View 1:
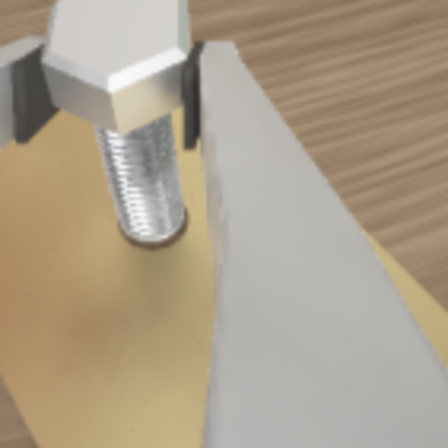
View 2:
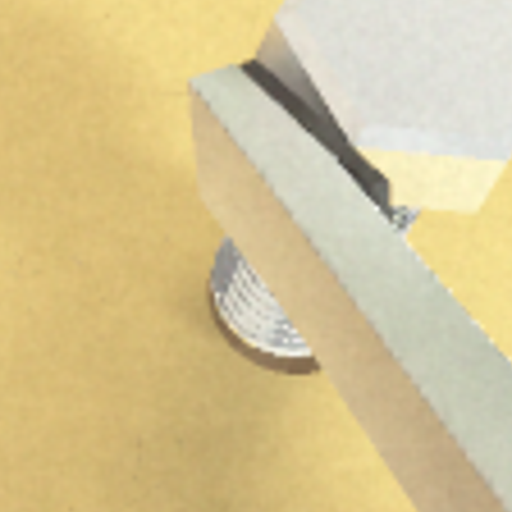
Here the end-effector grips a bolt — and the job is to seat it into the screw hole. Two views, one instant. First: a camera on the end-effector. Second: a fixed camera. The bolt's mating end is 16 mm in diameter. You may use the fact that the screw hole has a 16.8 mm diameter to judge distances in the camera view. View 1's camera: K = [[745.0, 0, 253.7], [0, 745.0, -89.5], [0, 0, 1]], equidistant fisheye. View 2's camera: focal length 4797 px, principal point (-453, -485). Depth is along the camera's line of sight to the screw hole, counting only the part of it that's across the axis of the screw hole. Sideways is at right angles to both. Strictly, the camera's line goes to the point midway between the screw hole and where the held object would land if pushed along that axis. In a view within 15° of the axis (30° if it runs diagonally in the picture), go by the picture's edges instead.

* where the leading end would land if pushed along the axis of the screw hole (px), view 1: (151, 217)

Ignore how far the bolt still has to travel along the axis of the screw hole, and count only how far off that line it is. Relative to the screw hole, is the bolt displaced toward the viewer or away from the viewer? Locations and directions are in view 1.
Away from the viewer

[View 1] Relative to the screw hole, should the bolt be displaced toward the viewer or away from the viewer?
Toward the viewer

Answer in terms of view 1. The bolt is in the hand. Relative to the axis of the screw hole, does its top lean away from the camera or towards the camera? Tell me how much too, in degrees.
towards, 1°
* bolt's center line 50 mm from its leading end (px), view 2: (398, 81)
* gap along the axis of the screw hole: 0.0013 m
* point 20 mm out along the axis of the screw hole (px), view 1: (143, 170)

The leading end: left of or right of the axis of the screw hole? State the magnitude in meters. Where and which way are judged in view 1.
left, 0.0002 m
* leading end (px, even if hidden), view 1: (151, 214)
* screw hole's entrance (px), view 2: (287, 299)
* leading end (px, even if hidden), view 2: (283, 289)
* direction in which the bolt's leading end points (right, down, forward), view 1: [0.00, 0.82, 0.57]
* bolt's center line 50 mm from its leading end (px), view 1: (123, 71)
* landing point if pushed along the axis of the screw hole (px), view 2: (281, 294)
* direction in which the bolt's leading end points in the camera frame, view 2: [-0.09, 0.53, 0.84]
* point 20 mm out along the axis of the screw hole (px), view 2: (329, 217)
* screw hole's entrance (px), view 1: (153, 220)
